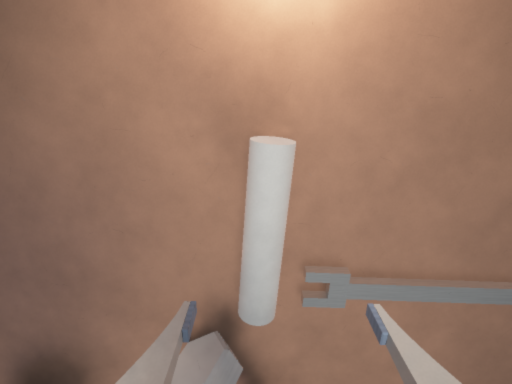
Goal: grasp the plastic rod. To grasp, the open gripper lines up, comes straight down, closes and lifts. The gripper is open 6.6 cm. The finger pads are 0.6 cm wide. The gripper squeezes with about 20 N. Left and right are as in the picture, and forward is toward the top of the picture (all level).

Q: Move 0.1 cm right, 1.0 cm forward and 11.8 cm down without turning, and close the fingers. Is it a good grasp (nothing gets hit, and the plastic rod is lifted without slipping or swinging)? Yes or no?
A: Yes

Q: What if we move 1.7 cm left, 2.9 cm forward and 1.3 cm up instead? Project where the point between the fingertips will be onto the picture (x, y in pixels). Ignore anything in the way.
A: (234, 263)

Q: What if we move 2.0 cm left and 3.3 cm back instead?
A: (233, 368)
